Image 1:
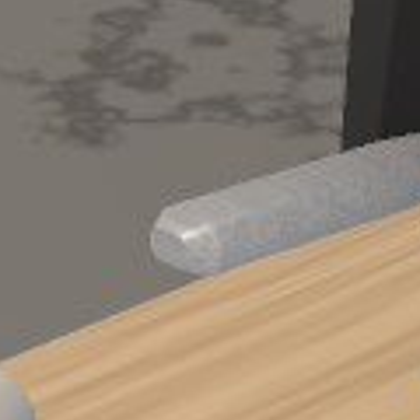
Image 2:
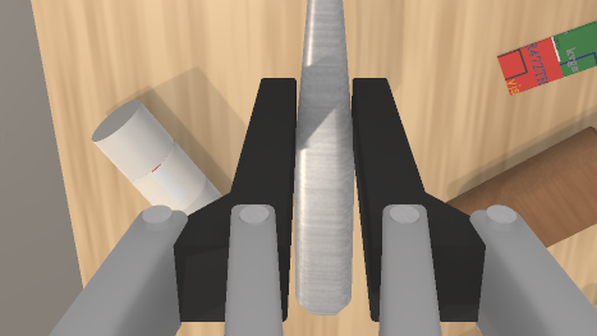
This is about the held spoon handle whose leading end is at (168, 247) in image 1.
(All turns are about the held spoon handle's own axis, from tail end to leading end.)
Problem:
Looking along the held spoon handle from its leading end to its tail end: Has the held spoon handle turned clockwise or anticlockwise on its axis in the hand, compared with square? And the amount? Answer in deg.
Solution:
anticlockwise, 4.2°

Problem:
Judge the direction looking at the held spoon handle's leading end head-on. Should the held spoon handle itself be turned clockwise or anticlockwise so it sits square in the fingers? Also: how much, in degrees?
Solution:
clockwise, 4.2°

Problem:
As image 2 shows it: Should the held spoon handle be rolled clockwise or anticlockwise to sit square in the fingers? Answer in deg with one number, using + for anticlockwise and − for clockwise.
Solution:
+4.2

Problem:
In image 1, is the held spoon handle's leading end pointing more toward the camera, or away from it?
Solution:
toward
